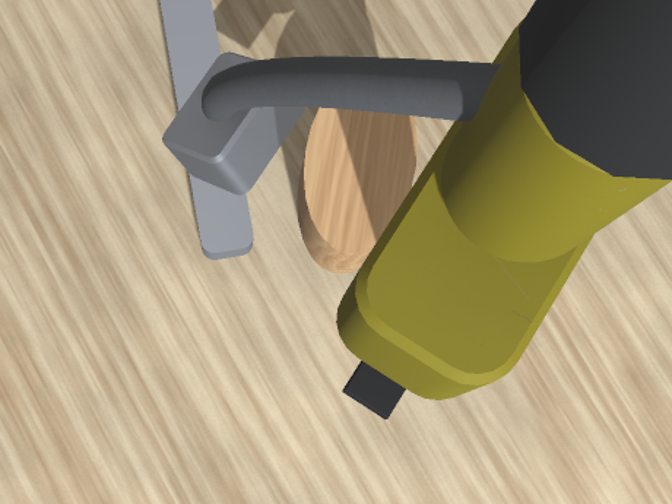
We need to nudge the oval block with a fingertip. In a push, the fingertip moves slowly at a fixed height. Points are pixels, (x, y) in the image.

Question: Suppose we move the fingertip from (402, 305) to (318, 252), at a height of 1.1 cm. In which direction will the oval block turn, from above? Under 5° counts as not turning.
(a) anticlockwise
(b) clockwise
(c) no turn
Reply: b
